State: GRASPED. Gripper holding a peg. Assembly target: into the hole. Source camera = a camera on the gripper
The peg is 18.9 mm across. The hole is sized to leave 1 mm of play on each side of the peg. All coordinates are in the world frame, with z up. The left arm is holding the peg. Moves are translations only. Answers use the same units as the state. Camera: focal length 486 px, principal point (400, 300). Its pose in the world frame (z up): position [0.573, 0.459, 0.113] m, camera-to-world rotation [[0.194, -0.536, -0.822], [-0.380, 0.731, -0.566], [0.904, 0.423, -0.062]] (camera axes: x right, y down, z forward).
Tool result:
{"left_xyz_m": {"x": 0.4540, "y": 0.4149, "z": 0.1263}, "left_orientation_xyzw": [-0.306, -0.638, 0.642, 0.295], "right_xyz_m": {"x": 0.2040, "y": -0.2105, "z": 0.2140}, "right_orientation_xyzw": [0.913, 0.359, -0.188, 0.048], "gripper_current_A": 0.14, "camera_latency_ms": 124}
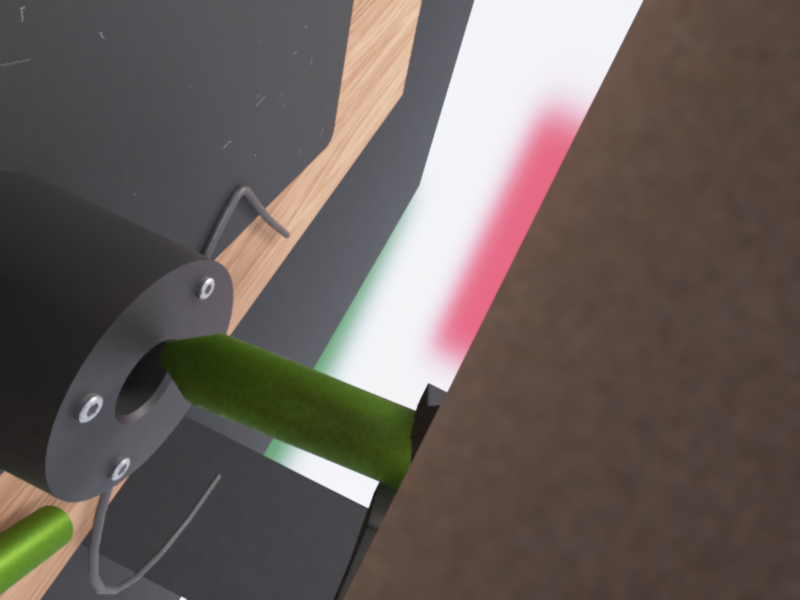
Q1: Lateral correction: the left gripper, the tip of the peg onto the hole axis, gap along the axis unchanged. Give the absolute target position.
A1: {"x": 0.4457, "y": 0.4211, "z": 0.1263}
